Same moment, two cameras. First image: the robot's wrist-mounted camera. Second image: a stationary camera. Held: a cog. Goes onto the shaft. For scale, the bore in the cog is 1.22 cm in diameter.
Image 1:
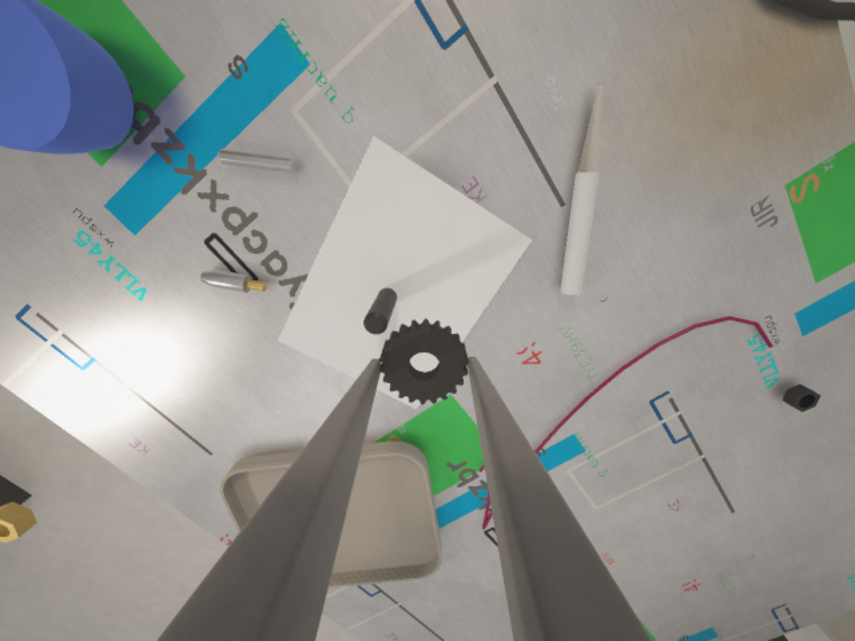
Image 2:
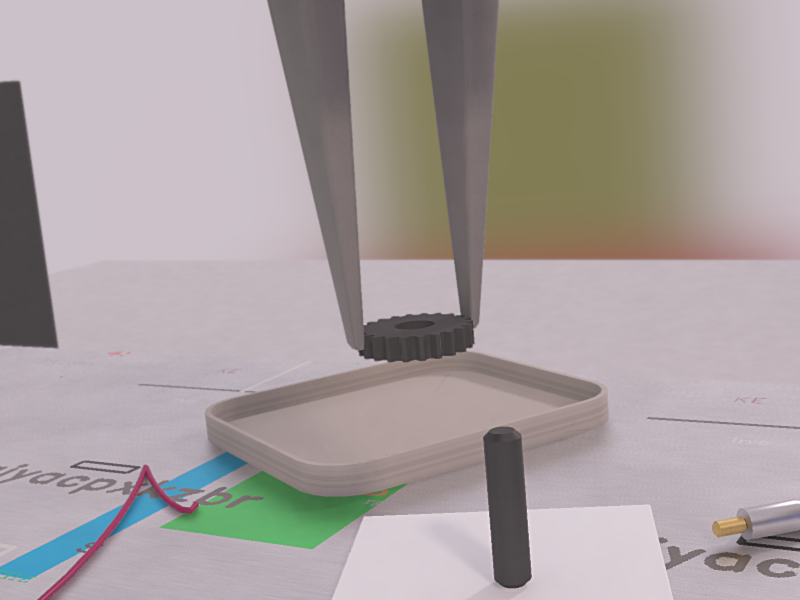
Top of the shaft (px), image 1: (374, 324)
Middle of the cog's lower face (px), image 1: (424, 358)
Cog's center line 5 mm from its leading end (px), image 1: (424, 364)
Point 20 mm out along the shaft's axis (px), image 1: (367, 341)
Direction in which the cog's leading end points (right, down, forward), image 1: [-0.01, -0.36, 0.93]
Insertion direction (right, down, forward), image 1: [-0.01, -0.36, 0.93]
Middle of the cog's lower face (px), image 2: (416, 348)
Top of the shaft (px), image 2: (501, 430)
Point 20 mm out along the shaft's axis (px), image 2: (497, 367)
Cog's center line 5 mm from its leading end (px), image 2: (415, 331)
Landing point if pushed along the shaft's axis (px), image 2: (424, 443)
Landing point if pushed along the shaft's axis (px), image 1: (425, 331)

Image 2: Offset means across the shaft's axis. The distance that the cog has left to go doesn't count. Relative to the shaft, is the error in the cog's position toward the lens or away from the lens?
Toward the lens

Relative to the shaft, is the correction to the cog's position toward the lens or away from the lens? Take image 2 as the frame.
Away from the lens
